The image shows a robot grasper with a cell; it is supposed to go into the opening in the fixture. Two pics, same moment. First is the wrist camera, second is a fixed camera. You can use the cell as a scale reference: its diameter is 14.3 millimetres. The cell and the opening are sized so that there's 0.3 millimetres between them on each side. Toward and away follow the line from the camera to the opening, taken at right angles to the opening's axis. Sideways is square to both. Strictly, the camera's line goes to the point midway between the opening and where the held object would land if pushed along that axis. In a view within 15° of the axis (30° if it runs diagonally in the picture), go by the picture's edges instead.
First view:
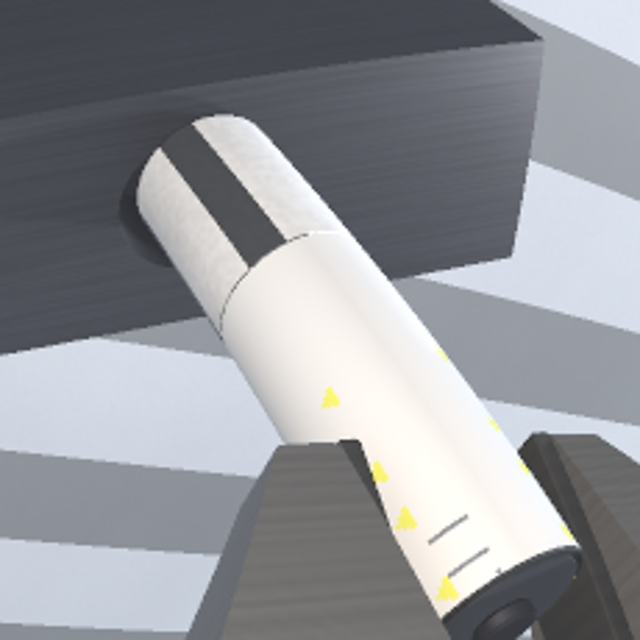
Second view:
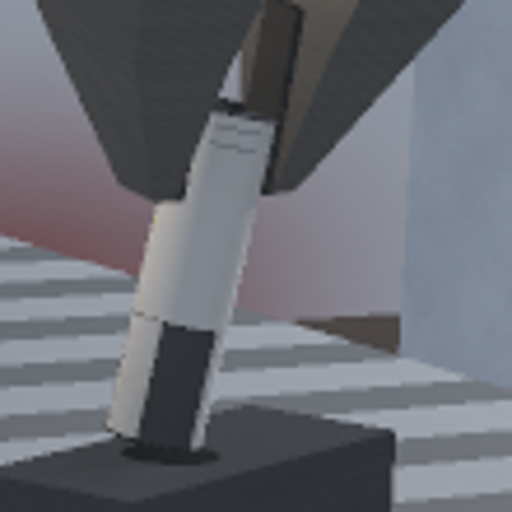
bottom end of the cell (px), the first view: [202, 175]
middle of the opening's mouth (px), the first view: [190, 205]
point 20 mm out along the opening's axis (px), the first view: [261, 329]
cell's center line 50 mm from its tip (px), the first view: [500, 618]
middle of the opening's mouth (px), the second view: [170, 454]
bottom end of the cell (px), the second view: [152, 440]
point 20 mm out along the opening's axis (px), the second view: [177, 319]
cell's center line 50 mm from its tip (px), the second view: [229, 109]
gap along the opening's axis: 1.3 mm
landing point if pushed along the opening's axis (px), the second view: [151, 449]
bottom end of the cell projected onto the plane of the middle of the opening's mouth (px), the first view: [197, 168]
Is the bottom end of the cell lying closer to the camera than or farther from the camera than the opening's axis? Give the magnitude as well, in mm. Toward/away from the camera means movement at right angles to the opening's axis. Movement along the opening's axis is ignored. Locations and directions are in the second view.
farther, 2.9 mm
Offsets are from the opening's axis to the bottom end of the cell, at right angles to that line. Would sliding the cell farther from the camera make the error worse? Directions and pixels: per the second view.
Yes
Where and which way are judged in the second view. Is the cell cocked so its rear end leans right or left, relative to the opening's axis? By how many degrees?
right, 10 deg
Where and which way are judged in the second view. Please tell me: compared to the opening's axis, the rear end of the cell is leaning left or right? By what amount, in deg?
right, 10 deg
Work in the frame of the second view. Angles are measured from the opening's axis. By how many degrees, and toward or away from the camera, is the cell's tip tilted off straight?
3 degrees, toward the camera.
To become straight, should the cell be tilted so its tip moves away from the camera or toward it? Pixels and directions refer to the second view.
It should be tilted so its tip moves away from the camera.
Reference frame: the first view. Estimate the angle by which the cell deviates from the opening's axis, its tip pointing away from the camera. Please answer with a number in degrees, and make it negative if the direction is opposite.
-10
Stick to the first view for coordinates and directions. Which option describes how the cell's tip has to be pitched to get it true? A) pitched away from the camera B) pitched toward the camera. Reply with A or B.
A
